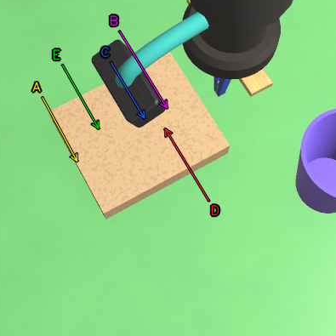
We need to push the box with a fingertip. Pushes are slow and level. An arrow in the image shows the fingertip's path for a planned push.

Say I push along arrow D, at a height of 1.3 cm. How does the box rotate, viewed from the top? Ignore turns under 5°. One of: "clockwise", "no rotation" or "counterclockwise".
counterclockwise
